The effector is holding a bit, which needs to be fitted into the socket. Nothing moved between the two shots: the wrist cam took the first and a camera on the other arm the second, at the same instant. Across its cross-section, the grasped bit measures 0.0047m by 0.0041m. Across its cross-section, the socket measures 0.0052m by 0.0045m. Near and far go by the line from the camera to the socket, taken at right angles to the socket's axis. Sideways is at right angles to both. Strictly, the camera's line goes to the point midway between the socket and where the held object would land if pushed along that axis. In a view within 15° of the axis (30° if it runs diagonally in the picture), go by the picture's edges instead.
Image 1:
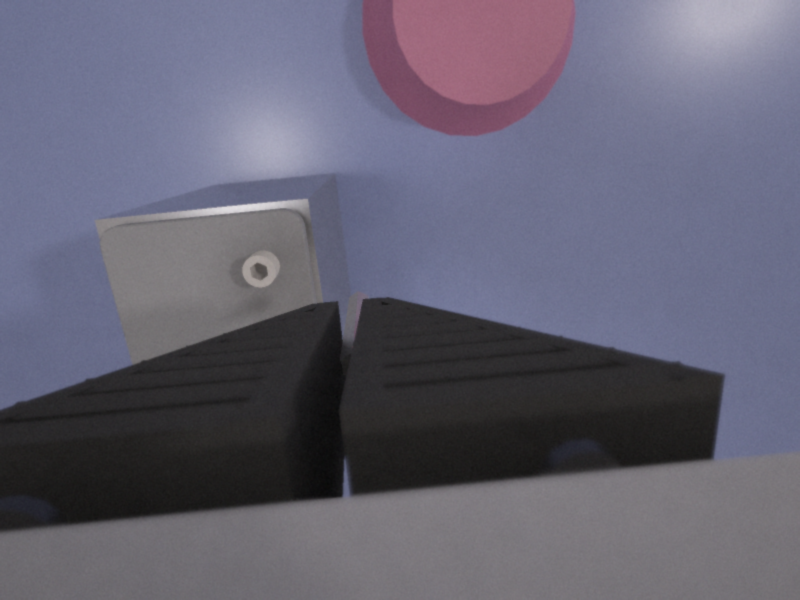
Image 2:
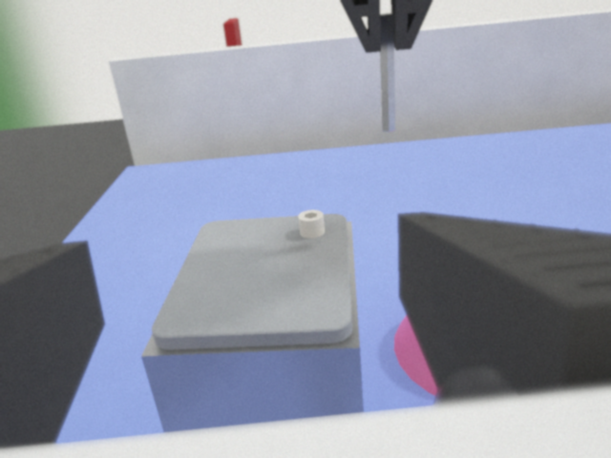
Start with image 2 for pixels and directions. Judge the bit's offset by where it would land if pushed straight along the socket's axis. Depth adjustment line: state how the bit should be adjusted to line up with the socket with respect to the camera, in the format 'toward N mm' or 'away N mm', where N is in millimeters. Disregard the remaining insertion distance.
away 2.2 mm
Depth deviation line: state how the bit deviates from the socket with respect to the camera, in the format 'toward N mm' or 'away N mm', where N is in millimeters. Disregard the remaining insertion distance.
toward 2.2 mm
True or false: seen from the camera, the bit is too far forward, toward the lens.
True
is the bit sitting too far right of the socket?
yes
